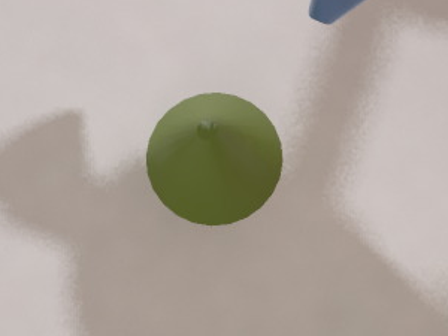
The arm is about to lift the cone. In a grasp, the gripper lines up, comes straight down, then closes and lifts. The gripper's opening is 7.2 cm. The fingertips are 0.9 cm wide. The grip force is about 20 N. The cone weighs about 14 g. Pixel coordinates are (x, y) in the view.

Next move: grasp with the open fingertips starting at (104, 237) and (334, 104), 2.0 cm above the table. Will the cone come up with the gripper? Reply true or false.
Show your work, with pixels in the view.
Way in: clear.
The fingers overlap it by 0.8 cm from their tips.
They meet a corner or a slope.
That's too steep for friction to hold.
Answer: false
